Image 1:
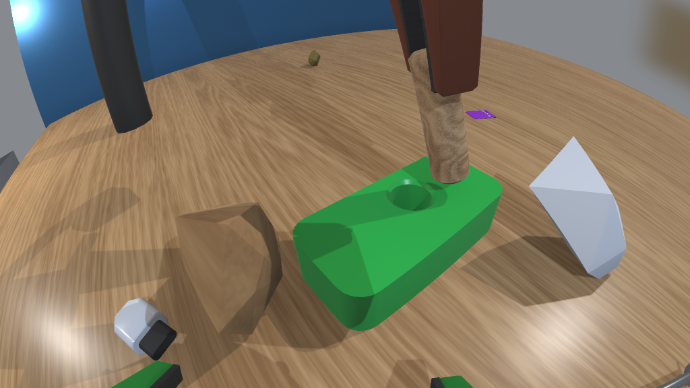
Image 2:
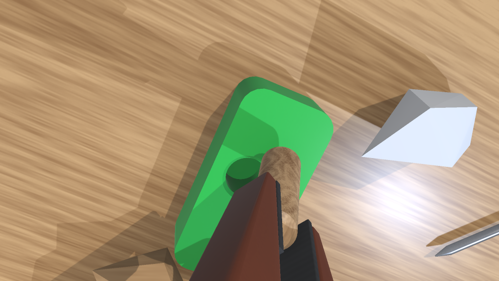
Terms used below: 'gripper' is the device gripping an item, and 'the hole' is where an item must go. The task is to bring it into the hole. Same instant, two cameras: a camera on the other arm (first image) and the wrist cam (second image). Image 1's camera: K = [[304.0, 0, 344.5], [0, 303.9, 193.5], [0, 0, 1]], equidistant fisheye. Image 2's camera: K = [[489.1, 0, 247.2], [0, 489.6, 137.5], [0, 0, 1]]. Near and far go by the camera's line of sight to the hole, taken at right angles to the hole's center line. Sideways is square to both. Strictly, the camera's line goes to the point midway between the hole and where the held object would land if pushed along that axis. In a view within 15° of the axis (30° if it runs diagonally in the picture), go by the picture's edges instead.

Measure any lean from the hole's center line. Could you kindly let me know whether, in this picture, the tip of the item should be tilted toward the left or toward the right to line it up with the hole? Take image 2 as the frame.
The tip should be tilted toward the left.

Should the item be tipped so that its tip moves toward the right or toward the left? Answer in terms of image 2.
Its tip should move toward the left.

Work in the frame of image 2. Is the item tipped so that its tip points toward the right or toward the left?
Its tip points toward the right.

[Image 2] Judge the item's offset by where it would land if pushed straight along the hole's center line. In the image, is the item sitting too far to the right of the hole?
Yes

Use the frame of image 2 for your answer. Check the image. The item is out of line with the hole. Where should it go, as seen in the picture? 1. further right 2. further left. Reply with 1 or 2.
2

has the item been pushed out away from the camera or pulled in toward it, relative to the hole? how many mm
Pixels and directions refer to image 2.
pulled in toward the camera, 4.6 mm

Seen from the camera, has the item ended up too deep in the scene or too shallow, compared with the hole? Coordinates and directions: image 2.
Too shallow
